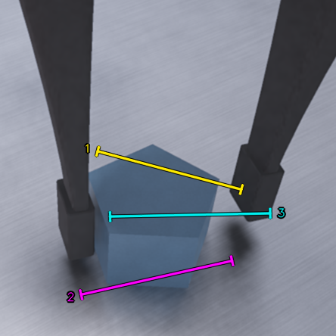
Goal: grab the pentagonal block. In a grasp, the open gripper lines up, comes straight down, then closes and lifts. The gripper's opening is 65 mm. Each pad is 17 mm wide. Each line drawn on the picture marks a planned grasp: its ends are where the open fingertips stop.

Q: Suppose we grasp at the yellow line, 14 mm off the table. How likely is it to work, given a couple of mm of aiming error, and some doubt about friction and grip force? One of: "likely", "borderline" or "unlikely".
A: unlikely
